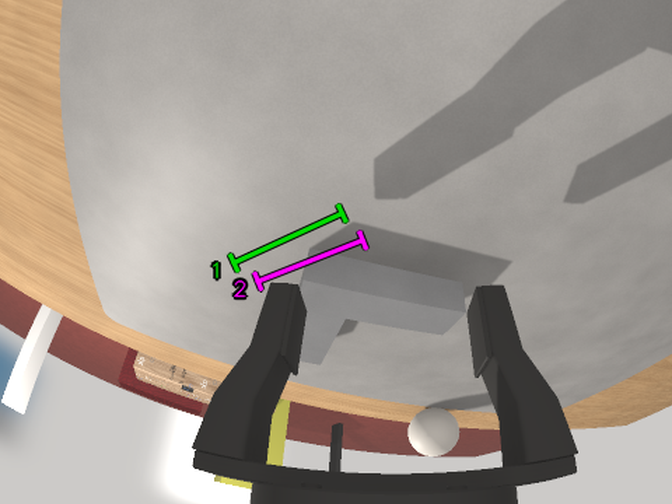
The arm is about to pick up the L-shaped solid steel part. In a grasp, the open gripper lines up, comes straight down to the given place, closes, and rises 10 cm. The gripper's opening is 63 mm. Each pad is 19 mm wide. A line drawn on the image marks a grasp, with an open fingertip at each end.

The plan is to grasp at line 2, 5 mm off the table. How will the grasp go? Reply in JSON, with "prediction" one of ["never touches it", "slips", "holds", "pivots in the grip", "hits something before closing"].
{"prediction": "slips"}
